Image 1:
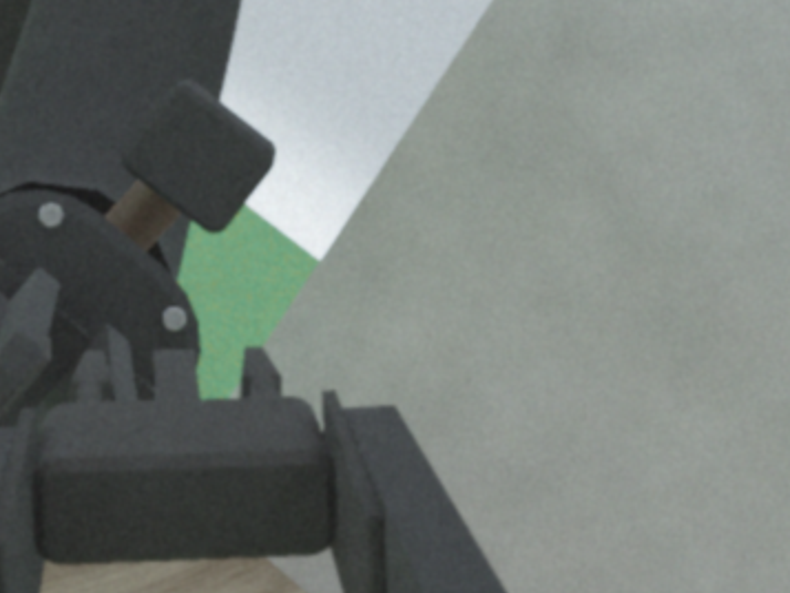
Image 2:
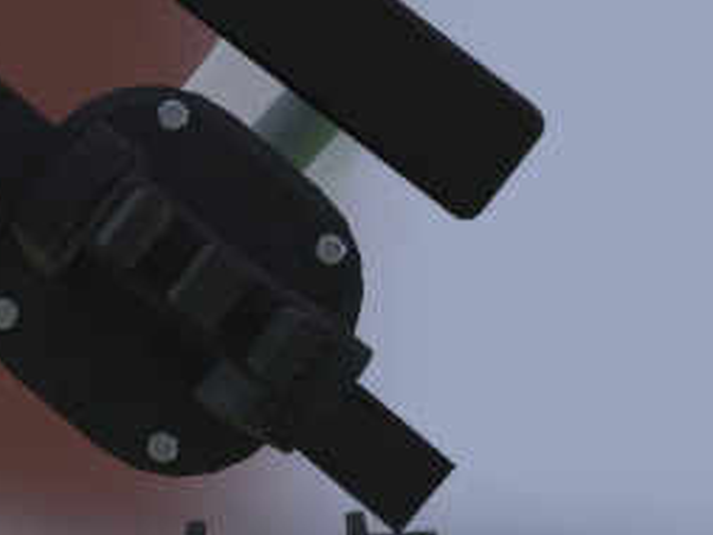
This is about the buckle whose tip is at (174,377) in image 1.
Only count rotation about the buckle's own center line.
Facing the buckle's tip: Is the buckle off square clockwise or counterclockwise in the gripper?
Counterclockwise

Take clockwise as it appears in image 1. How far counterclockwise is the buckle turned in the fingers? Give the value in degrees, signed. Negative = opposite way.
-2
